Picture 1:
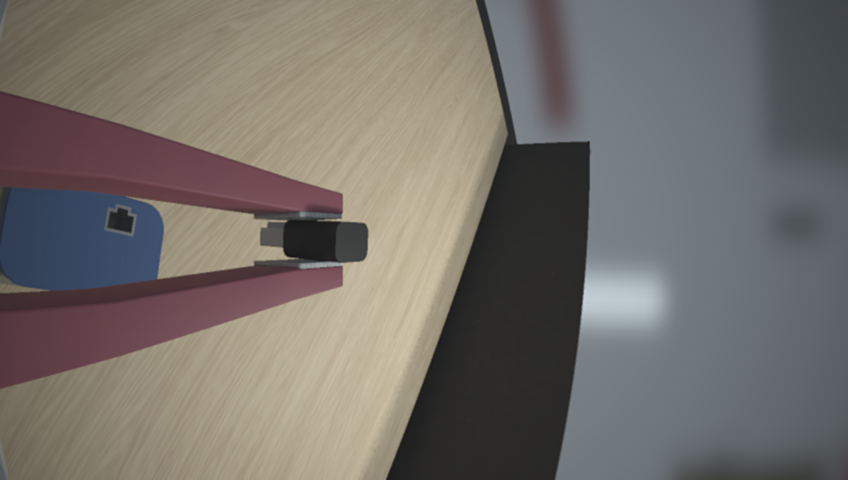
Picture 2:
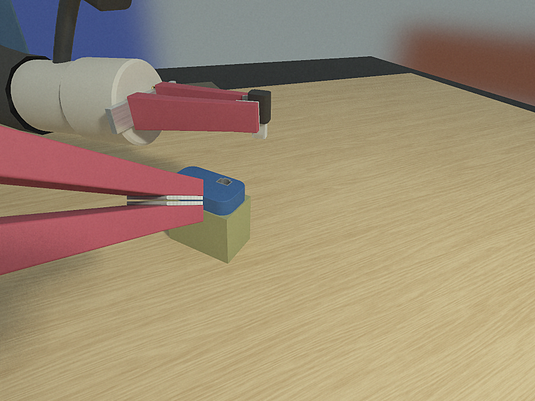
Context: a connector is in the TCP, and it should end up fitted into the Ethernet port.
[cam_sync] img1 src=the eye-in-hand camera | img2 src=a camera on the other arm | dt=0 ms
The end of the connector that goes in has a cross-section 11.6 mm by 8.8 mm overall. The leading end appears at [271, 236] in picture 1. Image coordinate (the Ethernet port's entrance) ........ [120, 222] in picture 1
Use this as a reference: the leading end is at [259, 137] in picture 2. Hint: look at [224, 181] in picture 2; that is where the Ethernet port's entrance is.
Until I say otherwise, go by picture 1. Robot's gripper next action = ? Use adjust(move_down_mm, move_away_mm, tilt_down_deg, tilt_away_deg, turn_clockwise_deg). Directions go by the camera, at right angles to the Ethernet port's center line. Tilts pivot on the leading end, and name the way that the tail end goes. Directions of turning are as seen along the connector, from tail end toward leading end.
adjust(-6.2, -36.9, -2, 1, 10)
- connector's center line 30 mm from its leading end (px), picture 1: [332, 240]
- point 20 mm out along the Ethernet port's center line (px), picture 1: [139, 221]
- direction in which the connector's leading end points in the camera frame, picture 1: [-0.89, -0.05, 0.45]
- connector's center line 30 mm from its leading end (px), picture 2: [259, 102]
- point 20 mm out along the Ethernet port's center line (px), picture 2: [223, 164]
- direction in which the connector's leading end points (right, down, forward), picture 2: [-0.02, 0.80, 0.60]
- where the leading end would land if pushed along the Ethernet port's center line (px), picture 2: [257, 192]
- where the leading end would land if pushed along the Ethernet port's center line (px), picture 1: [190, 235]
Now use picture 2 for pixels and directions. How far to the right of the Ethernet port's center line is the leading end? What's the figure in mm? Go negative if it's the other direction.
33
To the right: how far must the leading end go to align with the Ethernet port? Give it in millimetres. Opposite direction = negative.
-33
